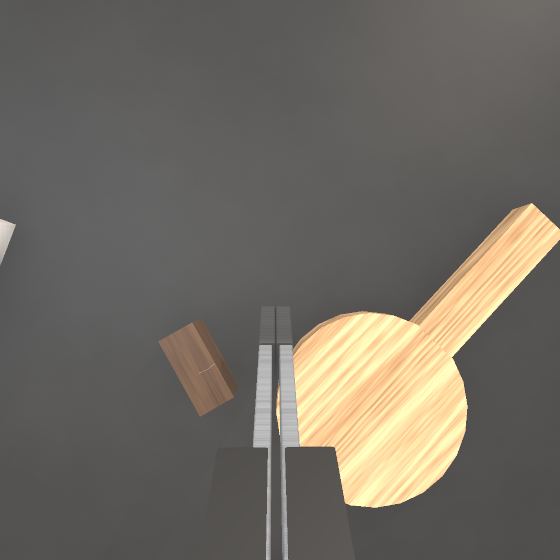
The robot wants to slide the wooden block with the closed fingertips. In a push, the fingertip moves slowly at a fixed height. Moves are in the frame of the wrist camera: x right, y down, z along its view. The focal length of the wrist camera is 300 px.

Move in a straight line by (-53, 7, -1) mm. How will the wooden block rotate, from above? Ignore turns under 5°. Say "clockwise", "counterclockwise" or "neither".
counterclockwise

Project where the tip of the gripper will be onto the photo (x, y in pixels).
(179, 336)

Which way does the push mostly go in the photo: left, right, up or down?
left

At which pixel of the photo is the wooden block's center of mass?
(200, 364)

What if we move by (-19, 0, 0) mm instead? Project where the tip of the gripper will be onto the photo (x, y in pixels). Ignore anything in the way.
(241, 323)
